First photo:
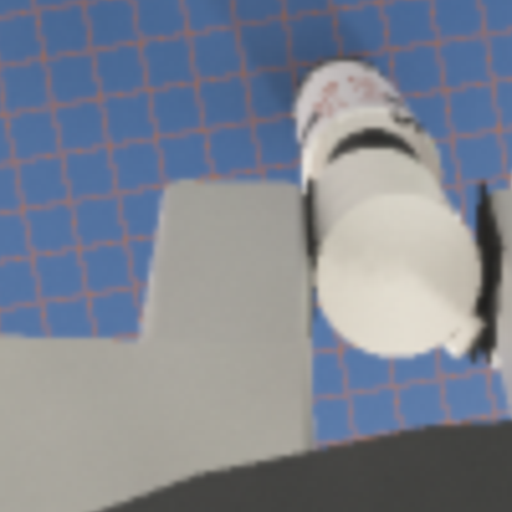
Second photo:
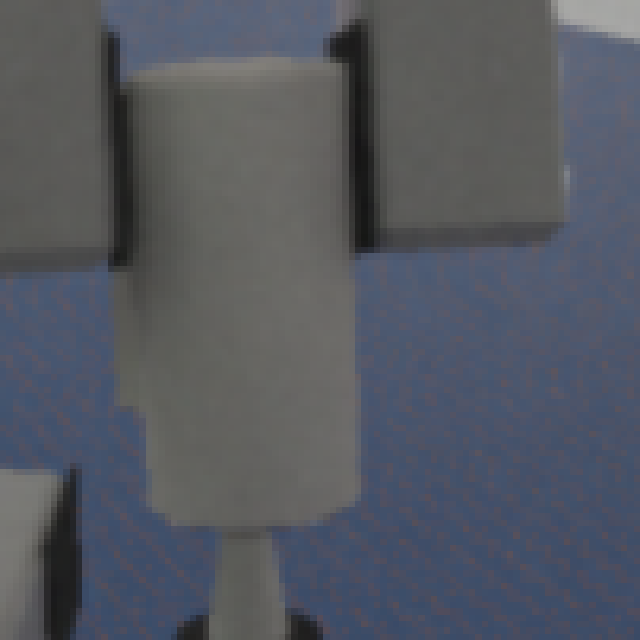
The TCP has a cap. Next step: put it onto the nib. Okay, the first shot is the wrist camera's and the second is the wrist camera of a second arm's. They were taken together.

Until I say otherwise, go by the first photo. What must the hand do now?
Move the cap 1.0 mm to the right and 1.3 mm toward the top of the picture. Then slide it straight on.
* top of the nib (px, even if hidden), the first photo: (383, 201)
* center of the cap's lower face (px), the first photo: (374, 216)
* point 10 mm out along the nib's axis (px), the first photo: (388, 216)
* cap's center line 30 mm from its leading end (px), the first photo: (398, 275)
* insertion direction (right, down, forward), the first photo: [-0.05, -0.15, 0.99]
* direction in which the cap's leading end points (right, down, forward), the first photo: [-0.06, -0.17, 0.98]
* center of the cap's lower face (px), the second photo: (254, 498)
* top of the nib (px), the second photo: (245, 530)
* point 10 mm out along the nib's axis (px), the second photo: (241, 393)
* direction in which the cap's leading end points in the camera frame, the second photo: [0.02, 0.95, 0.31]
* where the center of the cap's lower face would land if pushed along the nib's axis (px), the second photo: (255, 523)
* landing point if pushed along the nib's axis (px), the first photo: (373, 214)
